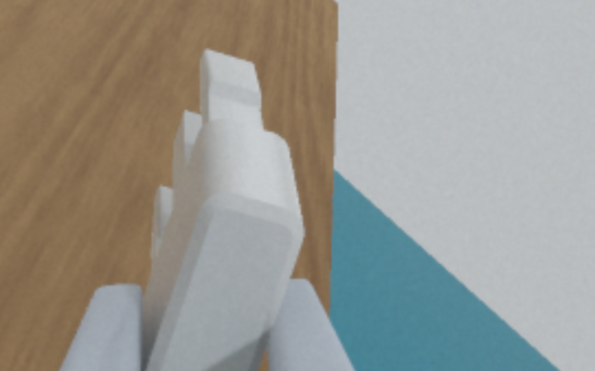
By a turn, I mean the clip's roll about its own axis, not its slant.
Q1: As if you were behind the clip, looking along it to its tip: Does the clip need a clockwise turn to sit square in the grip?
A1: no
